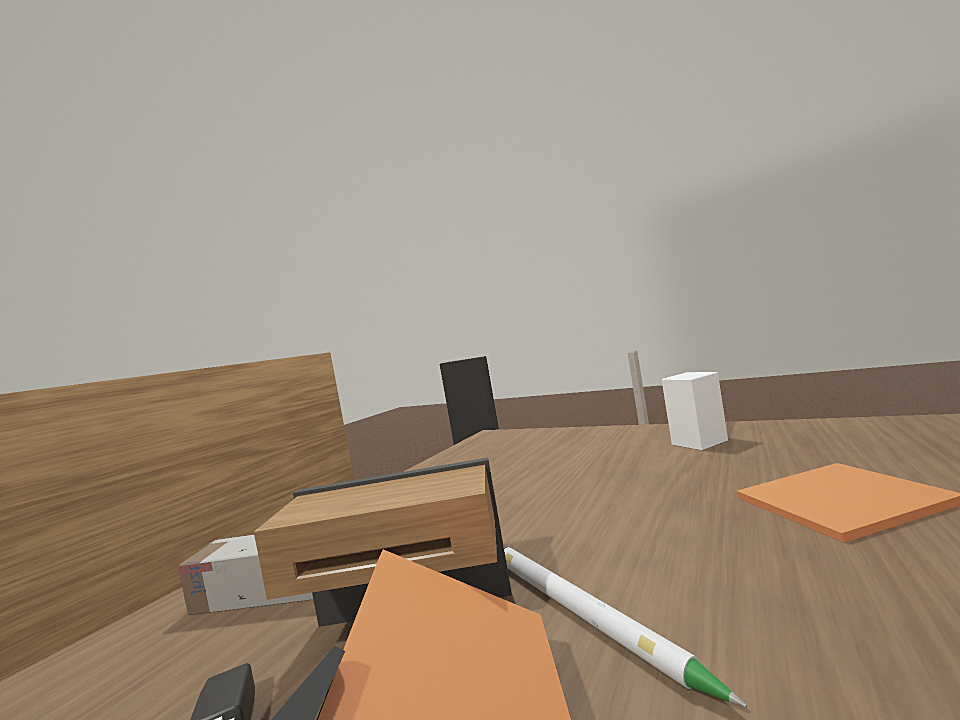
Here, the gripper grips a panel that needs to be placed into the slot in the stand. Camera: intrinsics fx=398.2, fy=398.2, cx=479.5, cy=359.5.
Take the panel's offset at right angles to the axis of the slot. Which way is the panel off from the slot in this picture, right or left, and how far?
Right, 33.9 mm
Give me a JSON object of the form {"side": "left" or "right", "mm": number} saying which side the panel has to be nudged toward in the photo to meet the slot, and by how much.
{"side": "left", "mm": 33.9}
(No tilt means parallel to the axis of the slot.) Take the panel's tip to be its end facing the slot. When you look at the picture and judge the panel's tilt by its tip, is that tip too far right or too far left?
The tip is too far left.
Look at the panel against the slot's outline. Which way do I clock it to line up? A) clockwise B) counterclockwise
B
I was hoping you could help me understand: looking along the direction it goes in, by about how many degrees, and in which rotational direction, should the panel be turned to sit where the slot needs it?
34° counterclockwise
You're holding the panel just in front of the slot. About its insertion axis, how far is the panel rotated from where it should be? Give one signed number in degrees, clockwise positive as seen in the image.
+34°
